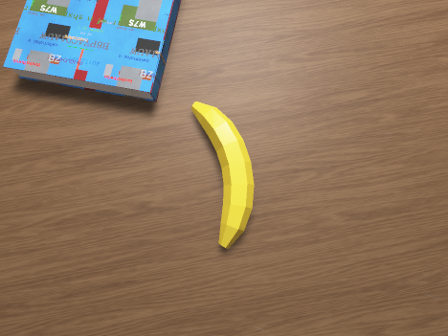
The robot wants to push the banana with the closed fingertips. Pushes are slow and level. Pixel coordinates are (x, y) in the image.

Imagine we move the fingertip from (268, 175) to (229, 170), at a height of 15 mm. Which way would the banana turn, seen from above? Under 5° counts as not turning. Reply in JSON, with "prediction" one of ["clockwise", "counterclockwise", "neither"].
{"prediction": "clockwise"}
